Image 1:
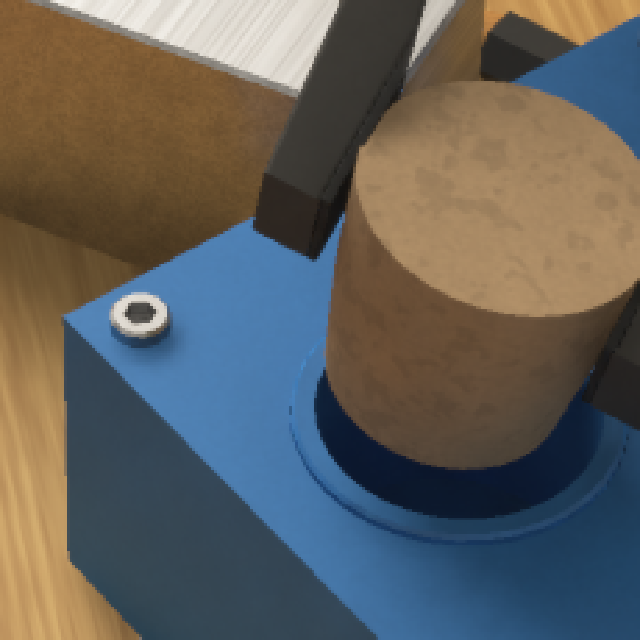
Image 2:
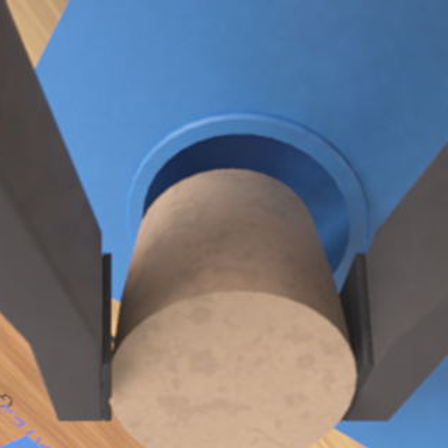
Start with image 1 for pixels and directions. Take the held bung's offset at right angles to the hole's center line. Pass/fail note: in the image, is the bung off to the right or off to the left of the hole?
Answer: Off to the left
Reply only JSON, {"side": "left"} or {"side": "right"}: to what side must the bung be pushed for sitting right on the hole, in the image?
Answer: {"side": "right"}
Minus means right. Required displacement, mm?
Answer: -1.7 mm
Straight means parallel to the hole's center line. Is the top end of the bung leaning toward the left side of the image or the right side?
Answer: Right side
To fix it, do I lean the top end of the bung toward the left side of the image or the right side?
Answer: Left side
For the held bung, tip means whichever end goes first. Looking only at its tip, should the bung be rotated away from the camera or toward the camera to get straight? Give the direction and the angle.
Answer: Toward the camera, 2°
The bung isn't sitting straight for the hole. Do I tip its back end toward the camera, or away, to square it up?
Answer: Away
